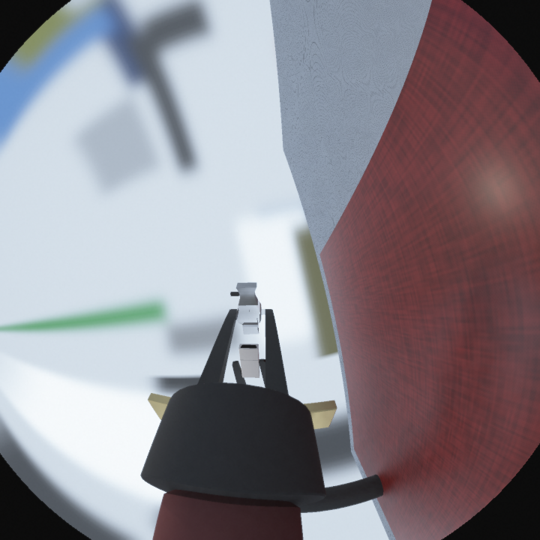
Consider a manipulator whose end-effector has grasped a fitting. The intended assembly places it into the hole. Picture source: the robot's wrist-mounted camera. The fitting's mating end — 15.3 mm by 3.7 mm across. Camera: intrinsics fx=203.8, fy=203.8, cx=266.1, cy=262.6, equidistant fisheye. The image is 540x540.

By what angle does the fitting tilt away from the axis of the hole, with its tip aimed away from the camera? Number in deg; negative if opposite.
3
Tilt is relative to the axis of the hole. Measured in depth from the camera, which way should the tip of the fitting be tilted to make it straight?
Toward the camera
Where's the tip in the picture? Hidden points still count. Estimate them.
[251, 333]
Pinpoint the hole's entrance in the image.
[248, 346]
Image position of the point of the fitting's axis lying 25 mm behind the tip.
[249, 312]
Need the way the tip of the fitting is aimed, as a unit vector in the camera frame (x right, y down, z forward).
[0.04, 0.94, 0.34]
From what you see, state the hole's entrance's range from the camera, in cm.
21.9 cm
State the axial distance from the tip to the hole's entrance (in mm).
19 mm
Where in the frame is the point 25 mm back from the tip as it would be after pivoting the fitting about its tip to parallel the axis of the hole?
[250, 311]
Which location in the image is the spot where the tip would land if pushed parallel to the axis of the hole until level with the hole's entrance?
[252, 347]
